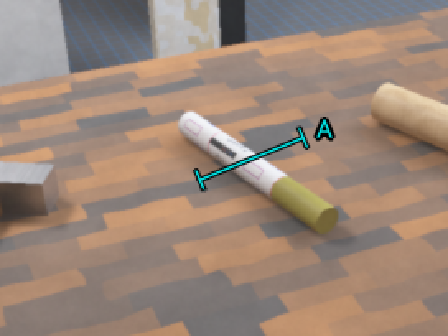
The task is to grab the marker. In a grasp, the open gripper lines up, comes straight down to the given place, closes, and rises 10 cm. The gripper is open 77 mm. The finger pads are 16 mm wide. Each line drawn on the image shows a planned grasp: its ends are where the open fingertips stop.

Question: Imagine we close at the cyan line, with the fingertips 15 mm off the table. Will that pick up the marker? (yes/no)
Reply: no
